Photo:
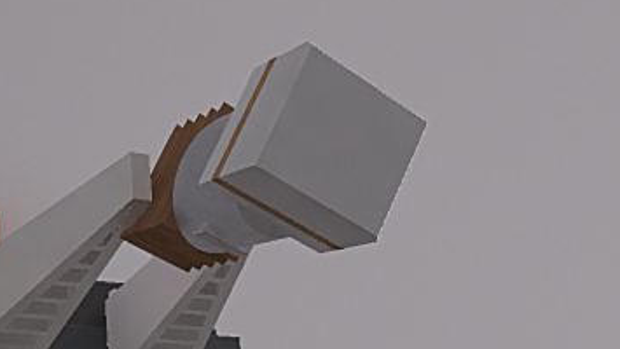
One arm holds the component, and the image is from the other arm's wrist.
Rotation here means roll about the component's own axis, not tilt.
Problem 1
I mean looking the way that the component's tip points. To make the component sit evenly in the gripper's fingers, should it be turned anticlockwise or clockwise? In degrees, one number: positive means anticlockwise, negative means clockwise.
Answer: -22
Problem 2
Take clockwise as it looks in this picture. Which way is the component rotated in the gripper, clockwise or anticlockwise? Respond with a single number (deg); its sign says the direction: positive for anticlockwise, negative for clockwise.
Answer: -22
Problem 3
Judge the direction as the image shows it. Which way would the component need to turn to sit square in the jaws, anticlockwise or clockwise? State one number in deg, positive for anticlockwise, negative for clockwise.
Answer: 22
